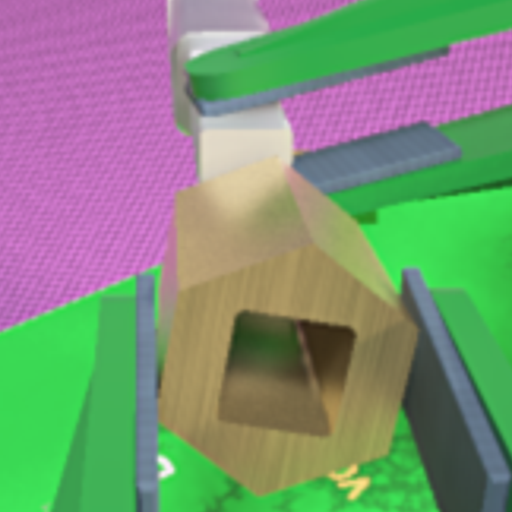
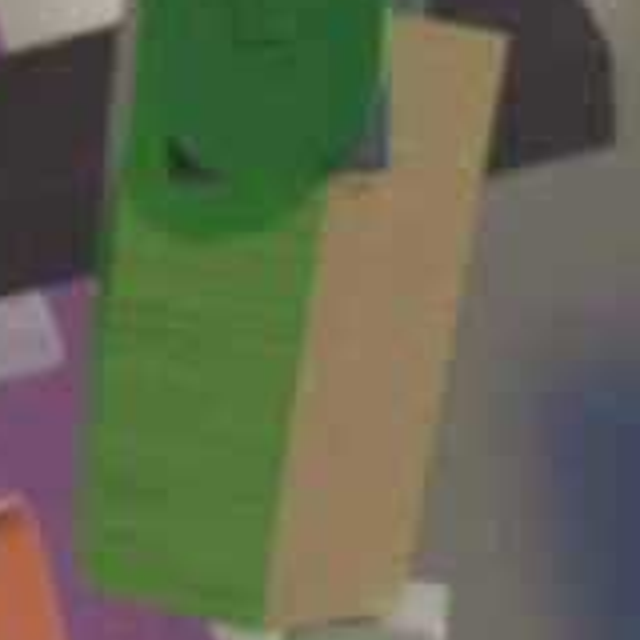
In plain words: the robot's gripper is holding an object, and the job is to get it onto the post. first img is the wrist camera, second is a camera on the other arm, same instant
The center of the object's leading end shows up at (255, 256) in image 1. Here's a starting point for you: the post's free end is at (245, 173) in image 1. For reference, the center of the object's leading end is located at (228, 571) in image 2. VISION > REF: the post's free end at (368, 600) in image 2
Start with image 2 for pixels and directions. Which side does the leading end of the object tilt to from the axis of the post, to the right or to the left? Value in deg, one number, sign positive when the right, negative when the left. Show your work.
Leading end at (228, 571)
30 mm back along its center line: (281, 197)
If it were straight, that would be at (242, 194)
The difference has a component of 38.5 px to the right
At about 13.12 px/mm, that's 38.5 / 13.12 = 2.9 mm
Its rear end leans asin(2.9 / 30) = 6° that way, so its leading end points to the left
Answer: -6

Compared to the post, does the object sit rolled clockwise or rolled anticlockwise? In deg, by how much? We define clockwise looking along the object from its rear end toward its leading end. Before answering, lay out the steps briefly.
Across its leading end, its midline runs from (79, 534) to (388, 610)
Matched to the post, that would run from (69, 541) to (393, 601)
So it's rolled about 10° clockwise
Answer: Clockwise, 10°

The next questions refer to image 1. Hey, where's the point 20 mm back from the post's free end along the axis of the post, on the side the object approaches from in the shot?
(257, 225)

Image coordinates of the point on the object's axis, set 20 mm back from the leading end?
(267, 303)

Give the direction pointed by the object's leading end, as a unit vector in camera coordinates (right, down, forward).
[0.01, -0.32, 0.95]

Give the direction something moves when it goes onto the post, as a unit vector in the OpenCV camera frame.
[0.00, -0.41, 0.91]

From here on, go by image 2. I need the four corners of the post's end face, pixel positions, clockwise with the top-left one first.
(303, 572), (447, 585), (441, 632), (282, 617)

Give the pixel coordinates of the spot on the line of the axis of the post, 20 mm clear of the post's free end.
(386, 359)

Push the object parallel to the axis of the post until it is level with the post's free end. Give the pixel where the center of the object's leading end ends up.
(227, 593)

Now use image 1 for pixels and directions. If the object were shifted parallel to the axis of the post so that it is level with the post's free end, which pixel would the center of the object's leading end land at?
(254, 250)
